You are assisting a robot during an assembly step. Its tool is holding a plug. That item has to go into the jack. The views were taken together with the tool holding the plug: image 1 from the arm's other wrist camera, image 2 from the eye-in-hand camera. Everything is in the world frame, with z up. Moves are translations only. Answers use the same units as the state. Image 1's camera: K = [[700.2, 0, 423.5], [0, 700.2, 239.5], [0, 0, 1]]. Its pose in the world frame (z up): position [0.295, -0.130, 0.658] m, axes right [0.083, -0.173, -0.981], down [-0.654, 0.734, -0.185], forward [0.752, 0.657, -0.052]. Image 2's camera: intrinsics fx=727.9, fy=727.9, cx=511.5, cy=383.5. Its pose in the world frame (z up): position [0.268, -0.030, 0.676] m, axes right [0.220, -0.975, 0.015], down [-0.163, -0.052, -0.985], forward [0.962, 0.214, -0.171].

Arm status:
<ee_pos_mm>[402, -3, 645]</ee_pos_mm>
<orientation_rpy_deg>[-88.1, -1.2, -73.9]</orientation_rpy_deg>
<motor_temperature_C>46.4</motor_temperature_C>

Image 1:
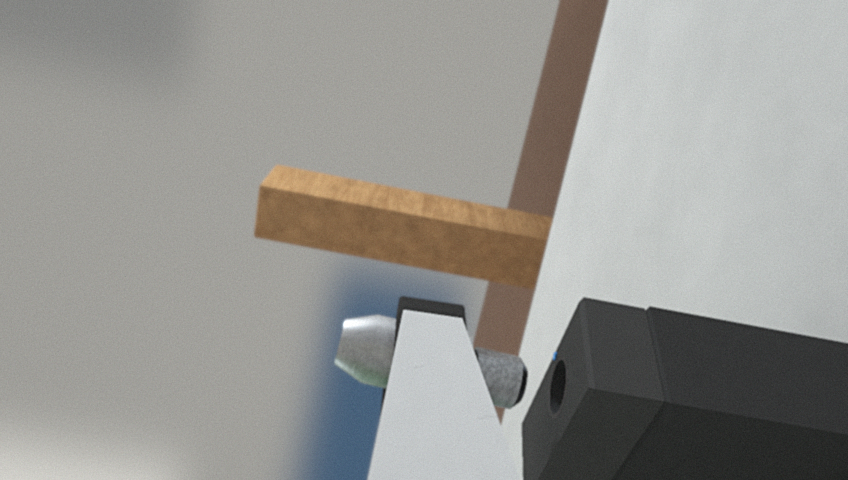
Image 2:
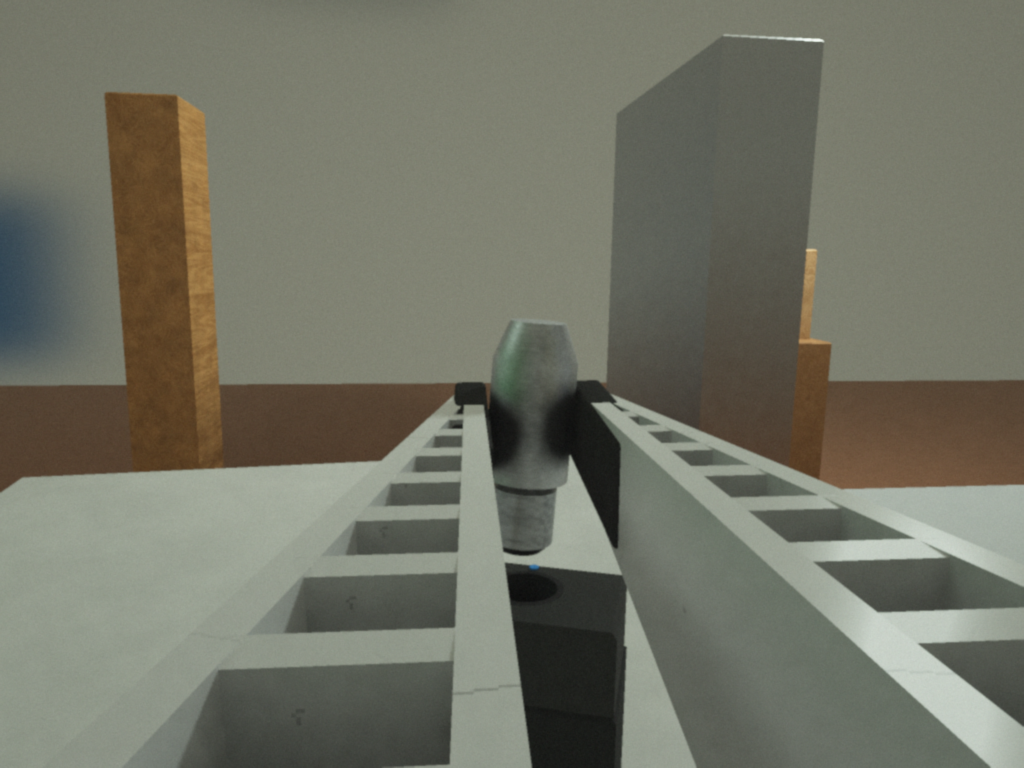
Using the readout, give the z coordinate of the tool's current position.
645
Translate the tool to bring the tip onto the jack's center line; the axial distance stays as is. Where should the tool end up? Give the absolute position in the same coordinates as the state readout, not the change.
[402, -4, 645]
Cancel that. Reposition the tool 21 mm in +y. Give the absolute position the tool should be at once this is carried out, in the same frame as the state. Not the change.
[402, 18, 645]
